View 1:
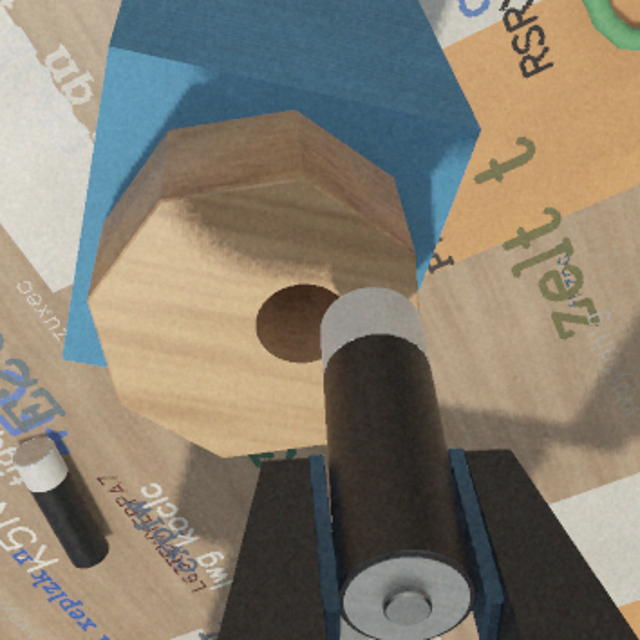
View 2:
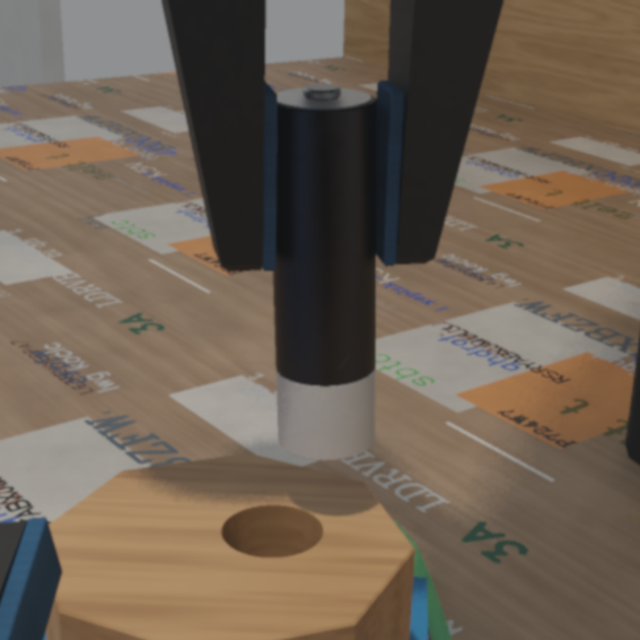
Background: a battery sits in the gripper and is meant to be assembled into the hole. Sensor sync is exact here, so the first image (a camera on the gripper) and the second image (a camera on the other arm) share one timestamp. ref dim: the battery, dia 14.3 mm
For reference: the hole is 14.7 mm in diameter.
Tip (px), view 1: (370, 328)
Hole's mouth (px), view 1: (303, 324)
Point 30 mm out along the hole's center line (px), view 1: (316, 453)
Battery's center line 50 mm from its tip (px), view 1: (406, 601)
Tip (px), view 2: (326, 439)
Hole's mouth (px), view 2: (272, 530)
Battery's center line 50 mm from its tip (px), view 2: (321, 97)
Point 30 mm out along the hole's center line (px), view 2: (274, 338)
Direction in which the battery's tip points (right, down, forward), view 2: [-0.02, 0.91, 0.42]
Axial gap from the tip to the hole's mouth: 10.8 mm
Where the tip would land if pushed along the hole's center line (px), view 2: (325, 503)
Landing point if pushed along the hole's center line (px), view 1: (362, 288)

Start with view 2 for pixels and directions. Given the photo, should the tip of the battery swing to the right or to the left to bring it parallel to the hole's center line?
Left

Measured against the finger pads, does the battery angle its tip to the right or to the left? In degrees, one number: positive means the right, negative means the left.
2

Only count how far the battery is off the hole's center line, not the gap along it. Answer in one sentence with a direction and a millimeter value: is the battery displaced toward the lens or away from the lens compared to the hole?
It is displaced 7.9 mm away from the lens.

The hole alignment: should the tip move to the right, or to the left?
Left

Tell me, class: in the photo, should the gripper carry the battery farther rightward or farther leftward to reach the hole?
It should carry it farther leftward.

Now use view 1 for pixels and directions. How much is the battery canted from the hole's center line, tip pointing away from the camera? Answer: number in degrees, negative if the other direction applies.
1

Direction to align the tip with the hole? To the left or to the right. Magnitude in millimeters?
Left, 9.8 mm

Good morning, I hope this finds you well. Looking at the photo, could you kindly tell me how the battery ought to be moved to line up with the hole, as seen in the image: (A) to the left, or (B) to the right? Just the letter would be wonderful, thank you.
A
